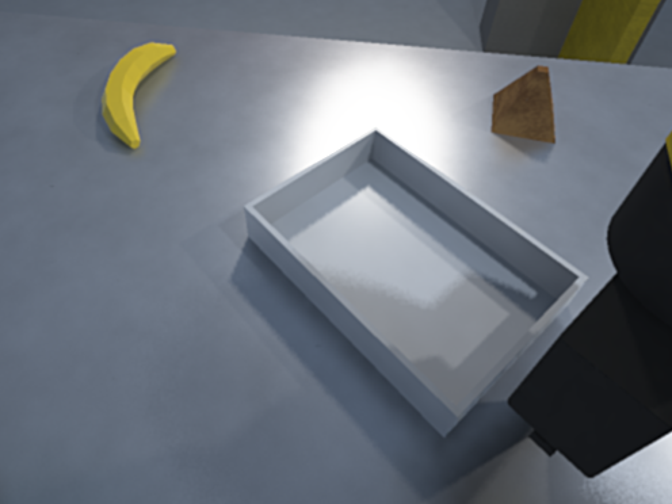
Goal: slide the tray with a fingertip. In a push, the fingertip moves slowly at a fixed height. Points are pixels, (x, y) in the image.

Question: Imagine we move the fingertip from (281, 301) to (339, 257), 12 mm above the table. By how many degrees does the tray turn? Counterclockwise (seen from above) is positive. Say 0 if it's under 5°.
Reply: -11
